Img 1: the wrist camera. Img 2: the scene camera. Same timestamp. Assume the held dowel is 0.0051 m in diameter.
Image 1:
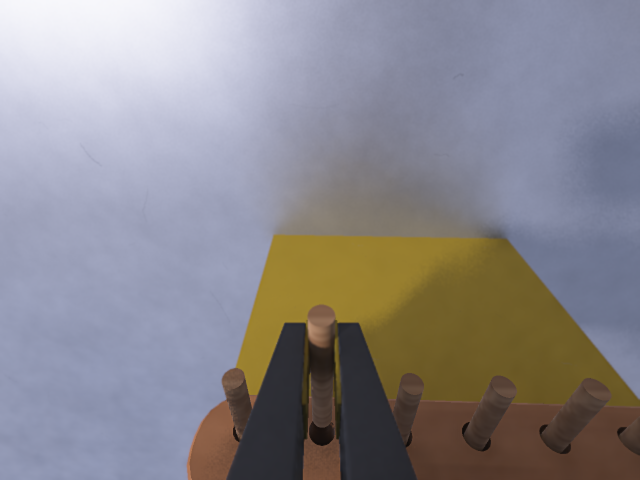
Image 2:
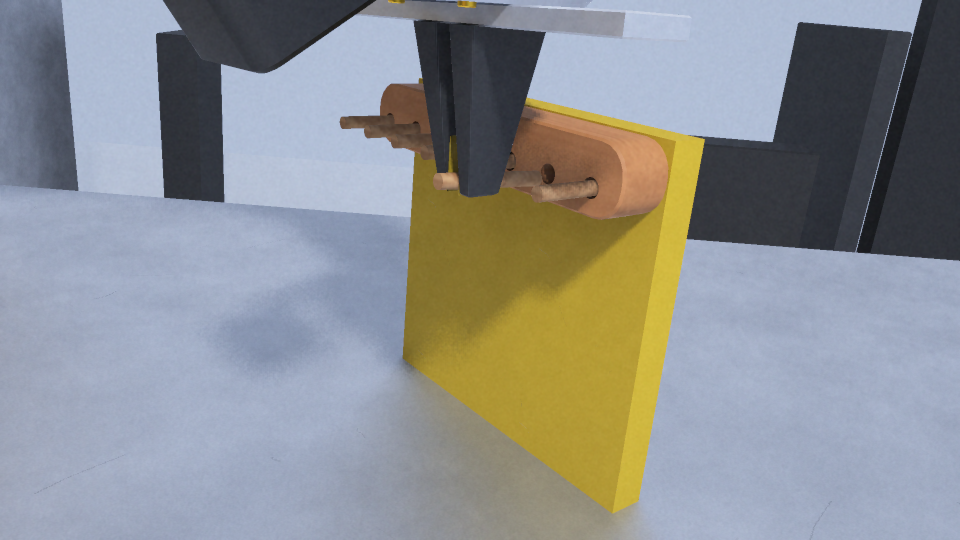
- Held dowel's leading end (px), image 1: [322, 416]
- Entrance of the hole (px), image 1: [321, 430]
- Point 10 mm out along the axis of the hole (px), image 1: [322, 410]
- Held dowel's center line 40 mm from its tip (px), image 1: [321, 315]
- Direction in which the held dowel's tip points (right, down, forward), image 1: [0.00, 0.81, 0.58]
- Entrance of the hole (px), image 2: [547, 173]
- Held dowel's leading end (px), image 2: [536, 178]
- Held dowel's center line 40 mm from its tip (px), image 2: [437, 181]
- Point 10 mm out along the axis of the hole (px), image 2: [525, 175]
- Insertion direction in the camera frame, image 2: [0.79, -0.14, 0.60]
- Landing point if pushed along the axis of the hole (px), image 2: [547, 177]
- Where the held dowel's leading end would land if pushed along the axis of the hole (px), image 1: [322, 426]
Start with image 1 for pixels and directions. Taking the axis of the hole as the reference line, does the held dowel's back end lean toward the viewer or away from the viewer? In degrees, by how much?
Toward, 3°
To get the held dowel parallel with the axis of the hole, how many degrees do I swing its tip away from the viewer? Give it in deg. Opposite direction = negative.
-3
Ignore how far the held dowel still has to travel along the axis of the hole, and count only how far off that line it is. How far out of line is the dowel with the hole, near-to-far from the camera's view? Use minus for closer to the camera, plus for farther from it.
+1.2 mm
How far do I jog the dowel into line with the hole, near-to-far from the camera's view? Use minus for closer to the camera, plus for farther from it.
-1.2 mm
